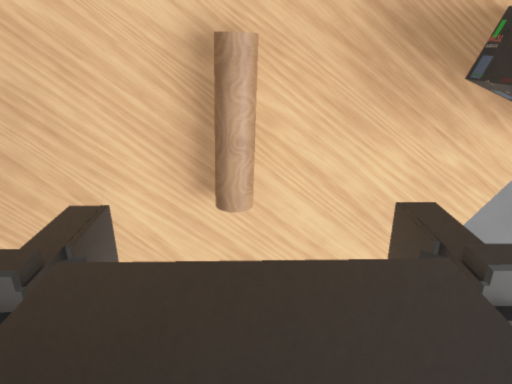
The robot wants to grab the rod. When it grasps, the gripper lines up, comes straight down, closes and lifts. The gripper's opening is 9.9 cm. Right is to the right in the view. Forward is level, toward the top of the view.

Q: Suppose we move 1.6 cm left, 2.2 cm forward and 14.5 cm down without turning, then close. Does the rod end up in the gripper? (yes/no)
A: no

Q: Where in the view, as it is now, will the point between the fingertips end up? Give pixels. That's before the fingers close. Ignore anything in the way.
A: [230, 108]

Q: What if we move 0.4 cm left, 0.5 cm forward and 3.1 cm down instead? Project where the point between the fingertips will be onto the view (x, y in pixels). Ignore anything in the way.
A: [243, 187]

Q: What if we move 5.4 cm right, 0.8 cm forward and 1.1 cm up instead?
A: [420, 225]

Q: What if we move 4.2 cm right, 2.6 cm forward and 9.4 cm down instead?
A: [324, 113]

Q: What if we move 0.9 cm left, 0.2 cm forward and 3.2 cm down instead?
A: [233, 193]

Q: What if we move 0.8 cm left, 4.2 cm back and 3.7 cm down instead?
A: [238, 272]

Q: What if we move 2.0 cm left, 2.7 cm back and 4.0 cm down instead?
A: [212, 242]

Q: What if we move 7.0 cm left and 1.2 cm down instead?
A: [71, 218]

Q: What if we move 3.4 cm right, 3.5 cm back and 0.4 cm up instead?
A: [341, 318]
